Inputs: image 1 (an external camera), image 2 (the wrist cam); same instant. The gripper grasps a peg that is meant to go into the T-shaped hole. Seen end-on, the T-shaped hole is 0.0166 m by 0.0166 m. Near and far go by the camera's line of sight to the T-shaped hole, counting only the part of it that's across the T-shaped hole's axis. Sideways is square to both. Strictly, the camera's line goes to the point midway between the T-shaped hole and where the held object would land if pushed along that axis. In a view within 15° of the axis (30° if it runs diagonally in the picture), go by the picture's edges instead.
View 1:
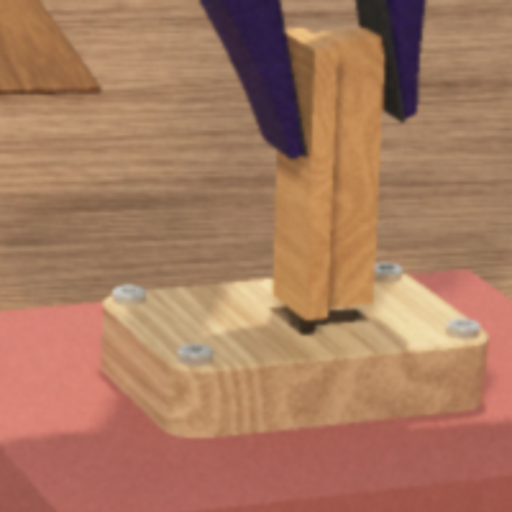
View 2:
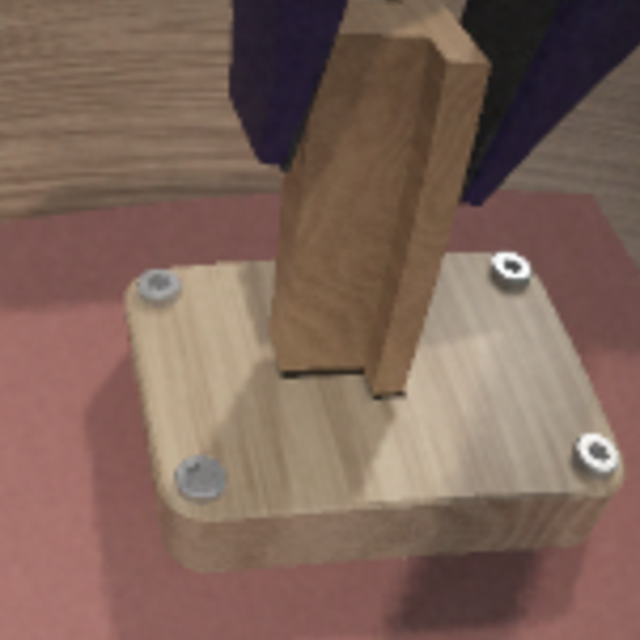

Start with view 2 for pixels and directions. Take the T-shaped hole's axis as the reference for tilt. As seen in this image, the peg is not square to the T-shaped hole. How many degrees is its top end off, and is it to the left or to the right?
2 degrees, to the right
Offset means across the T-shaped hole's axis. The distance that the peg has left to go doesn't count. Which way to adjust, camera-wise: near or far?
Far.
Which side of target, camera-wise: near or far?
Near.
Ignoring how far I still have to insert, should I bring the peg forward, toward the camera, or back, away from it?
I should bring it back.
